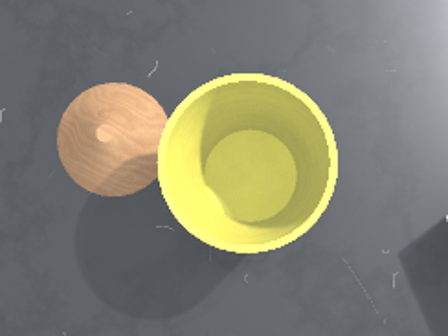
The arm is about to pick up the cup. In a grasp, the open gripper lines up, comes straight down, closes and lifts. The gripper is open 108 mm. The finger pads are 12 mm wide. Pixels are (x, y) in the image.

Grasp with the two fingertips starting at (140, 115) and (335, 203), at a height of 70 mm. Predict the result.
It's held firmly, and lifts cleanly.
